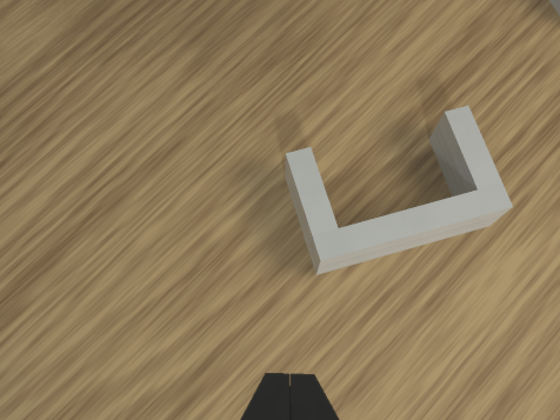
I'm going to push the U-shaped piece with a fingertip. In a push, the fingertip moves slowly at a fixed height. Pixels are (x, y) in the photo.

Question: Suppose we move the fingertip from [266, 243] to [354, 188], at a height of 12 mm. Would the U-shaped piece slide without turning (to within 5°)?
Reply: No.
